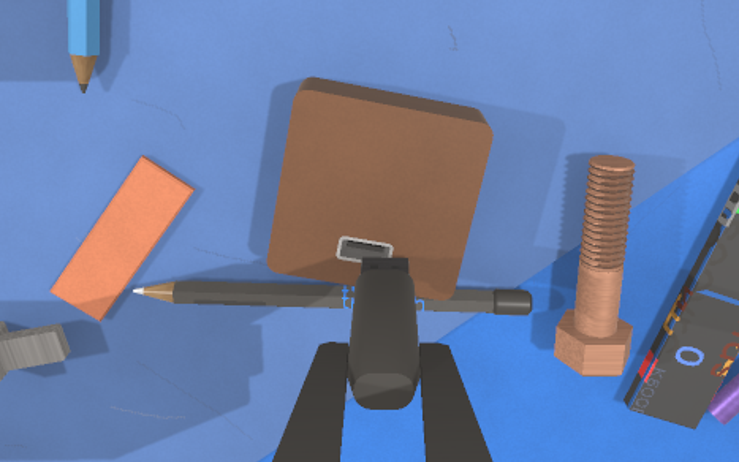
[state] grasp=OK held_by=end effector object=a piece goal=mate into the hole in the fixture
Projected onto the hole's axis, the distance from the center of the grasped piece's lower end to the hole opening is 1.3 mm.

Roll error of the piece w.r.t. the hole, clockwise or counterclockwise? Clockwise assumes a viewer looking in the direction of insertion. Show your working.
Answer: Across its leading end, its midline runs from (361, 264) to (408, 265)
Matched to the hole, that would run from (362, 260) to (407, 269)
So it's rolled about 11° counterclockwise
=> Counterclockwise
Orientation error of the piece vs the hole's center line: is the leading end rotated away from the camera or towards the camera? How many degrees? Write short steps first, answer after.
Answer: Leading end at (385, 265)
50 mm back along its center line: (383, 383)
If it were straight, that would be at (389, 383)
The difference has a component of 0.2 px away from the camera
At about 4.55 px/mm, that's 0.2 / 4.55 = 0.0 mm
Its tail end leans asin(0.0 / 50) = 0° that way
=> 0°
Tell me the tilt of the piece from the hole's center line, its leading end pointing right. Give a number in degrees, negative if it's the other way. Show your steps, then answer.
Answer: Leading end at (385, 265)
50 mm back along its center line: (383, 383)
If it were straight, that would be at (389, 383)
The difference has a component of 5.5 px left
At about 5.28 px/mm, that's 5.5 / 5.28 = 1.0 mm
Its tail end leans asin(1.0 / 50) = 1° that way, so its leading end points right
=> 1
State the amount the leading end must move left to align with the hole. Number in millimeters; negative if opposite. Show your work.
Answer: Leading end at (385, 265), hole at (364, 251)
Gap along the axis ≈ 1.3 mm
Pushed straight in, it lands at (384, 262)
Its miss has a component of 20.1 px right
Scale that way ≈ 3.88 px/mm
Offset = 20.1 / 3.88 = 5.2 mm
=> 5.2
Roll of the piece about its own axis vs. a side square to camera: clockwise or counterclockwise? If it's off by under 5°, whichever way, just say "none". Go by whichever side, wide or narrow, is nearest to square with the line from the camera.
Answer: none
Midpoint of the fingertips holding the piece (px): (384, 349)
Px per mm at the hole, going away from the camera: 3.6
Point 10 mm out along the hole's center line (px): (364, 269)
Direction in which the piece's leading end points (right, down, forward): [-0.01, -0.29, 0.96]
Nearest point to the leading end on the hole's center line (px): (364, 253)
